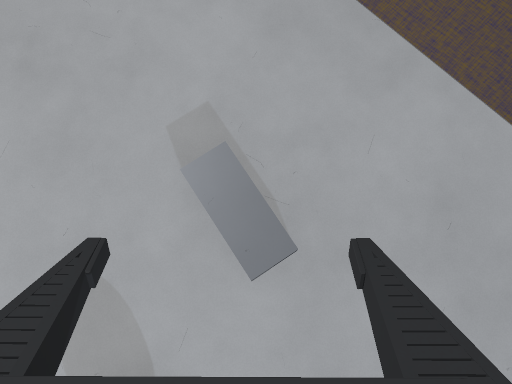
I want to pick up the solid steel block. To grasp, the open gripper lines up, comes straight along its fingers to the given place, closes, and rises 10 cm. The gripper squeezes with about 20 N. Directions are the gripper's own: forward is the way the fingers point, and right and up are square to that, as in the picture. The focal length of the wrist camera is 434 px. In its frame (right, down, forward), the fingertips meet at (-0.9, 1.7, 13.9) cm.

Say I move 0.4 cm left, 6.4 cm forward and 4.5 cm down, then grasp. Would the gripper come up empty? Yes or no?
Yes

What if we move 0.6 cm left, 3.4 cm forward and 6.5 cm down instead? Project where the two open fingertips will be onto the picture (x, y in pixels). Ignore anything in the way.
(144, 307) and (308, 308)

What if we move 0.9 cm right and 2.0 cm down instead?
(146, 291) and (369, 291)

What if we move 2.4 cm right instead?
(183, 246) and (424, 246)

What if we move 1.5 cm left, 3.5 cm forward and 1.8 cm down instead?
(105, 225) and (293, 225)

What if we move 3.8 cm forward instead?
(137, 184) and (332, 184)

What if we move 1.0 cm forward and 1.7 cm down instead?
(125, 265) and (339, 266)

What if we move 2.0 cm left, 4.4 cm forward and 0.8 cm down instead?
(95, 192) and (280, 193)
